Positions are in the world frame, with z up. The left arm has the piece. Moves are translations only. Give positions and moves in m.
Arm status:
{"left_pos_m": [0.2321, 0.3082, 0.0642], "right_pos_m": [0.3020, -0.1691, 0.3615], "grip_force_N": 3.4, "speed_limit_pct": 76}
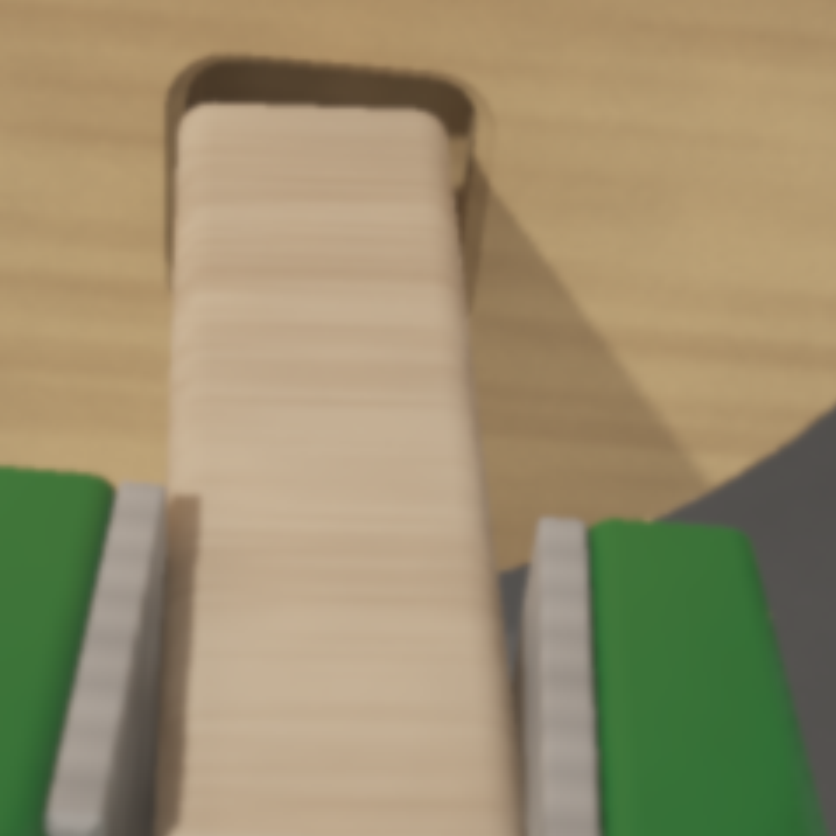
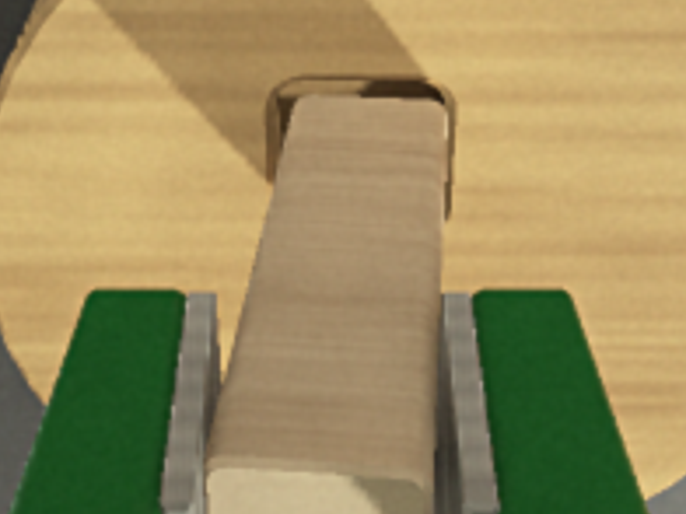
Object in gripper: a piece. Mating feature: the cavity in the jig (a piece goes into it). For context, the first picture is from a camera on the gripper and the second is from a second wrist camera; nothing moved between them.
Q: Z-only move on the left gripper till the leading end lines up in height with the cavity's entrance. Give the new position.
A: [0.2321, 0.3082, 0.0633]
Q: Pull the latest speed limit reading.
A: 76%
